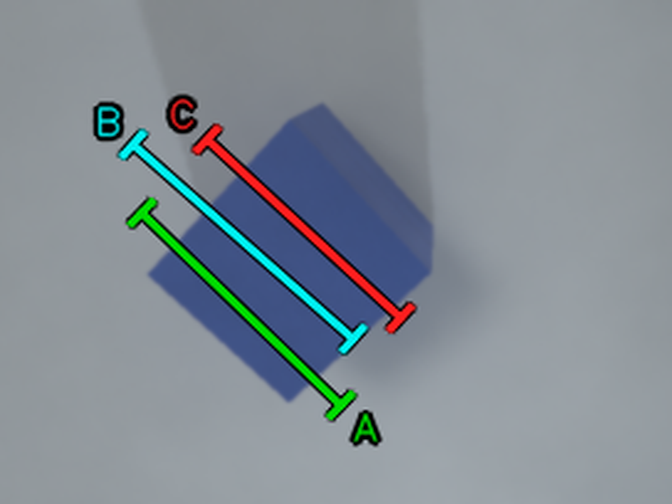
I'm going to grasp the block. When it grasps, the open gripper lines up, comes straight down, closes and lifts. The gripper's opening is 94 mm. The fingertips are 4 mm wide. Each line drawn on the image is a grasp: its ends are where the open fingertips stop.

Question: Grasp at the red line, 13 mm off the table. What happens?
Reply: It's held firmly, and lifts cleanly.
